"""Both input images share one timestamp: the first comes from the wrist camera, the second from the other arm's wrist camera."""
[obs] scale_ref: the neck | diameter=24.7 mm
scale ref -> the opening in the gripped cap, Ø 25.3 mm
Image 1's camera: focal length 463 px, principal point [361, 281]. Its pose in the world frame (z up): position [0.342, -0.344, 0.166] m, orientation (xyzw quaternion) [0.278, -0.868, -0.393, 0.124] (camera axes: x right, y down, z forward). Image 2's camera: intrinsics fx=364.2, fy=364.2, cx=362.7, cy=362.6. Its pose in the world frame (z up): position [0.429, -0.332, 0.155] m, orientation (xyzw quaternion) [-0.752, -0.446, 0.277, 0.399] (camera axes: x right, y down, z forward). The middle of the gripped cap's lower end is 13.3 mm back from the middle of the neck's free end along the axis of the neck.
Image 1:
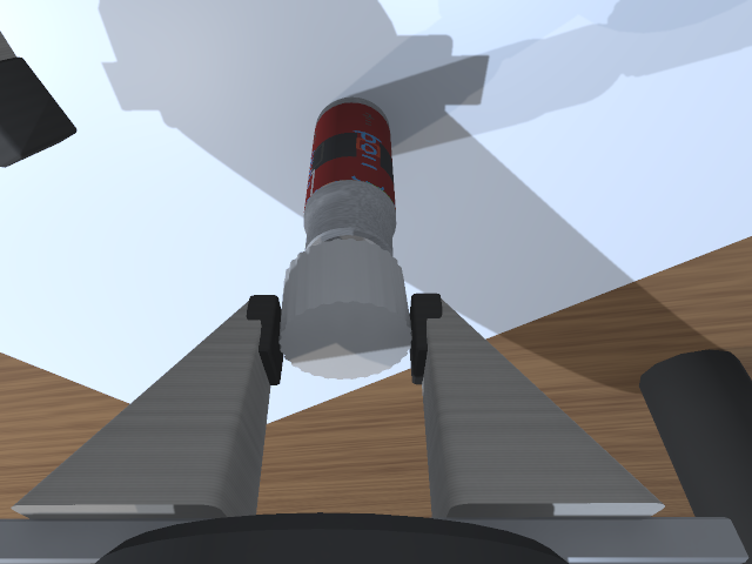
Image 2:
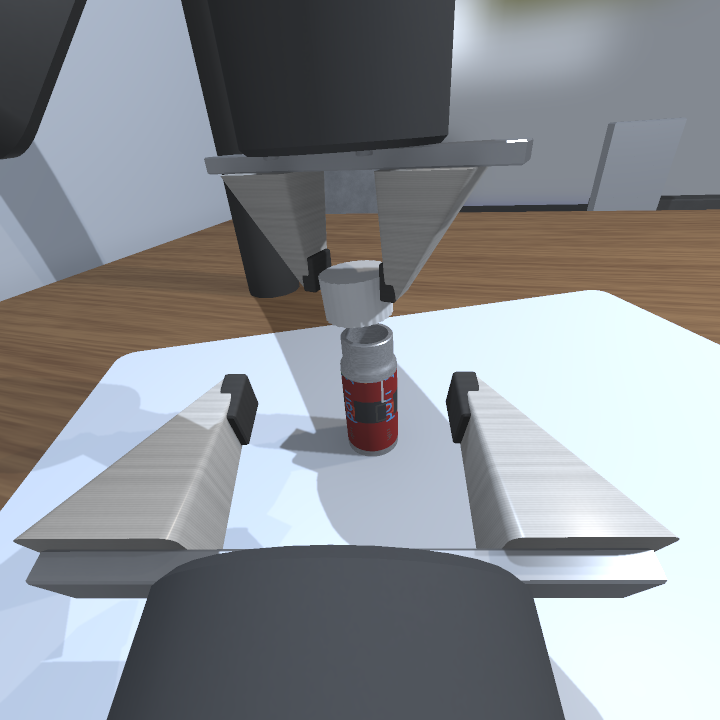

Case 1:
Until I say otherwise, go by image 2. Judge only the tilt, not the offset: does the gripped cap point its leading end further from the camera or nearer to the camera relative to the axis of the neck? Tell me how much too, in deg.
0 degrees

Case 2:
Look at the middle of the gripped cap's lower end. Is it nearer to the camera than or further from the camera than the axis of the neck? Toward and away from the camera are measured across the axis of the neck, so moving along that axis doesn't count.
Nearer

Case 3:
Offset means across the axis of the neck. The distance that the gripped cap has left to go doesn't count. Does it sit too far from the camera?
No.
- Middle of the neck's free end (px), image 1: [348, 262]
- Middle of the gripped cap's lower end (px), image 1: [344, 283]
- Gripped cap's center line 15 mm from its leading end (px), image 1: [346, 331]
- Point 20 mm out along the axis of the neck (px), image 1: [347, 320]
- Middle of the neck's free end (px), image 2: [366, 333]
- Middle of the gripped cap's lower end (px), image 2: [359, 312]
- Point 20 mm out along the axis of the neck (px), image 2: [364, 292]
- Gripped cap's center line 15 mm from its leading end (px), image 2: [354, 279]
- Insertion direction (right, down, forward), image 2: [0.06, 0.85, 0.53]
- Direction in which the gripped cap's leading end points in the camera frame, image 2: [0.12, 0.84, 0.52]
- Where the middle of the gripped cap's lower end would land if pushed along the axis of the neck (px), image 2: [361, 339]
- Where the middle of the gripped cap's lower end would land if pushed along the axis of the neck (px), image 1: [345, 245]

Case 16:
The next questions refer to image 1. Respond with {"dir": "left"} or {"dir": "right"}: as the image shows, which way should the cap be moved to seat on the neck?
{"dir": "right"}

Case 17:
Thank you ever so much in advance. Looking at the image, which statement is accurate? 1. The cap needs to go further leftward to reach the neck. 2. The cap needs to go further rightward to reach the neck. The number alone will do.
2
